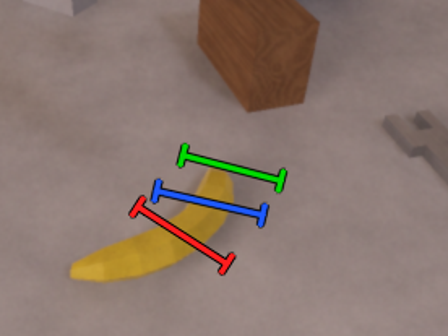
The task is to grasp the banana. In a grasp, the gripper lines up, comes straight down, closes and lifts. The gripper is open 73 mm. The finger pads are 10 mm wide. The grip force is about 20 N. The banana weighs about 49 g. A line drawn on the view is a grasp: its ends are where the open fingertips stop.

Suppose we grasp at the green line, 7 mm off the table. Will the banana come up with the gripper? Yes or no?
No
